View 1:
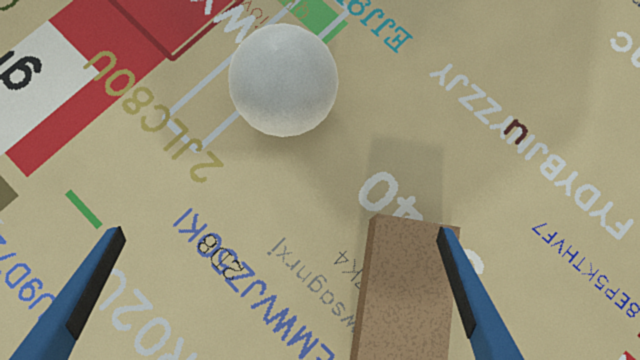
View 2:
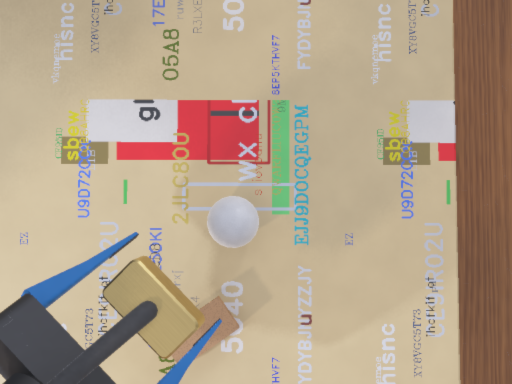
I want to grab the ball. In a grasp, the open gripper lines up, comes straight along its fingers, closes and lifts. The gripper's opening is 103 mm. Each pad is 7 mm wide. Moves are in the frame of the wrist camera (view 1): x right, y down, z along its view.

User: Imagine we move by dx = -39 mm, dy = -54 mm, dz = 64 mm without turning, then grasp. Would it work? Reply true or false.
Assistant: false
